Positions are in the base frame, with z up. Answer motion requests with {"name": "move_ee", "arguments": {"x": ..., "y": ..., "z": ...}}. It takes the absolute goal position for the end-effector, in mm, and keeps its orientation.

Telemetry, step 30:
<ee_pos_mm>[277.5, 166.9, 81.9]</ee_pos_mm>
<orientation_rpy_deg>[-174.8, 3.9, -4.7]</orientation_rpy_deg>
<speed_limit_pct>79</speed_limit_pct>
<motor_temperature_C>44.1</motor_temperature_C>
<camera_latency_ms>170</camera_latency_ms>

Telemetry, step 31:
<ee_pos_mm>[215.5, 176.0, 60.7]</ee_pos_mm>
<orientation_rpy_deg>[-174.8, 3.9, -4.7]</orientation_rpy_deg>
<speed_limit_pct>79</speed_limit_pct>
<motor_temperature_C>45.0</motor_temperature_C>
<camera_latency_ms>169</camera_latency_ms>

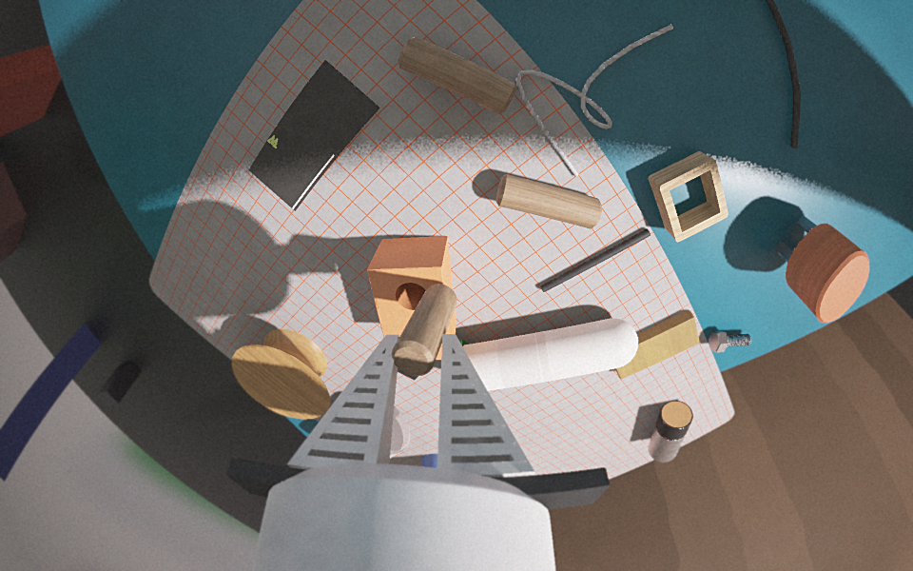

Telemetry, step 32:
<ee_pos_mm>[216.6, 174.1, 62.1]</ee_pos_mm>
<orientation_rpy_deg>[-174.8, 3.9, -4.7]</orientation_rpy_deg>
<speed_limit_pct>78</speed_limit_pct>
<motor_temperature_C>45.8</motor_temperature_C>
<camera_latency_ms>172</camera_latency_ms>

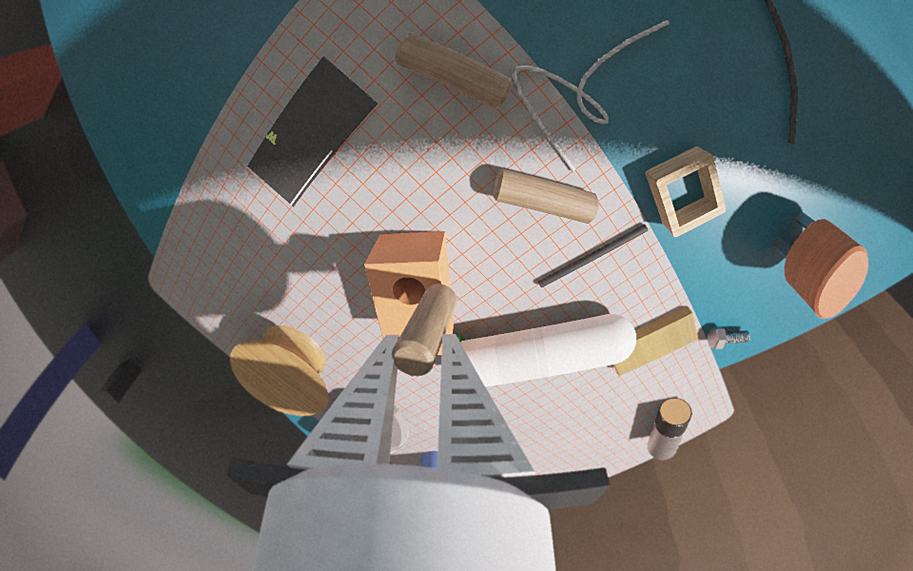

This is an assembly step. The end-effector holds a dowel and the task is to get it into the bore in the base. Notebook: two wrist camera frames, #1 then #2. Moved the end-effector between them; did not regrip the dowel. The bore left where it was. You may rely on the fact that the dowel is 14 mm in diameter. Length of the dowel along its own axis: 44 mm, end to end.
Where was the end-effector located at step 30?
[277.5, 166.9, 81.9]
